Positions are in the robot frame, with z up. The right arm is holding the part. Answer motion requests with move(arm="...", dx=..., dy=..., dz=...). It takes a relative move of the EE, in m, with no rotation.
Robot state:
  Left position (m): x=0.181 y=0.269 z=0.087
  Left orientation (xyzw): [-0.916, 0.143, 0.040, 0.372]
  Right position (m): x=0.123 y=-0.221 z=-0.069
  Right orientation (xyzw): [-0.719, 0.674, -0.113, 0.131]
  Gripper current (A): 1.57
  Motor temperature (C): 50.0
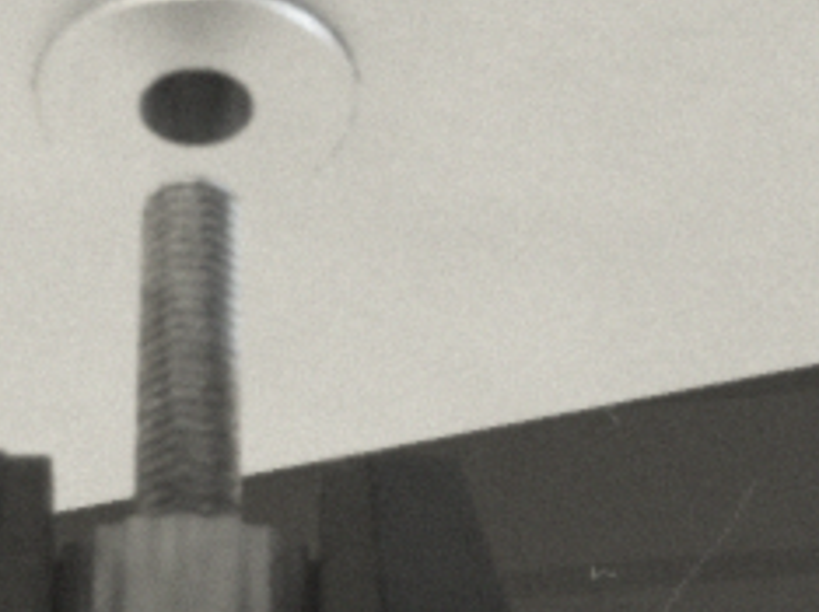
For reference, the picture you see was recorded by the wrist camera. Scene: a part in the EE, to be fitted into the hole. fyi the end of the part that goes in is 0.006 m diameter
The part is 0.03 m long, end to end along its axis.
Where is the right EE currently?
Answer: x=0.123 y=-0.221 z=-0.069
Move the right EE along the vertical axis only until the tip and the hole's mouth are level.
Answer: move(arm="right", dx=0.000, dy=0.000, dz=-0.008)
